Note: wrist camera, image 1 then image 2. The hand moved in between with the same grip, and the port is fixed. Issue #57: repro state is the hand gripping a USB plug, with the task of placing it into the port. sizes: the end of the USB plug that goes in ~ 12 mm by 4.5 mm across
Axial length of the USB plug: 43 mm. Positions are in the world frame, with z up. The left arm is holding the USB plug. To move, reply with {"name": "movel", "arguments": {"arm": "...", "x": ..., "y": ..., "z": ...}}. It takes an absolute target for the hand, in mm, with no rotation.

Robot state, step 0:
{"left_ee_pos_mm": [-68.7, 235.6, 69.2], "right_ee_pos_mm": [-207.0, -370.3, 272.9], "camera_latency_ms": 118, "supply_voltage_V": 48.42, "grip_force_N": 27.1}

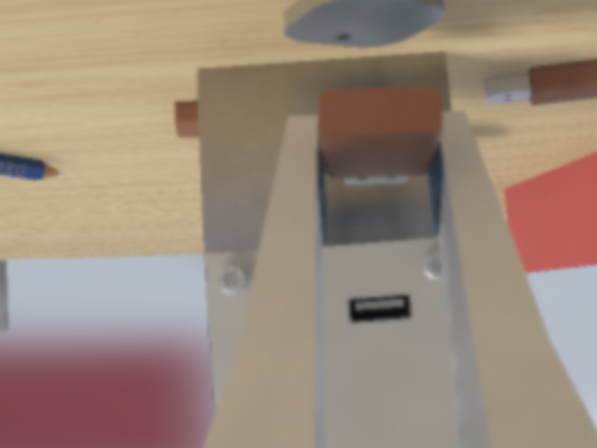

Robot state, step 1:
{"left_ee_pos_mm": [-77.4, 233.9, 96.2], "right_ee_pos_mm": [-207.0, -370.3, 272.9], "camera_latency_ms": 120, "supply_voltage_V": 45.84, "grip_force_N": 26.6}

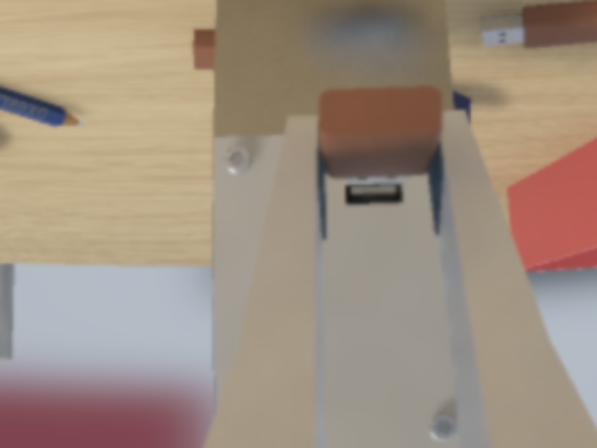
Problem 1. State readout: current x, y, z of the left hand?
[-77.4, 233.9, 96.2]

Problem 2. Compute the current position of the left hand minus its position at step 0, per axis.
[-8.7, -1.7, 27.0]
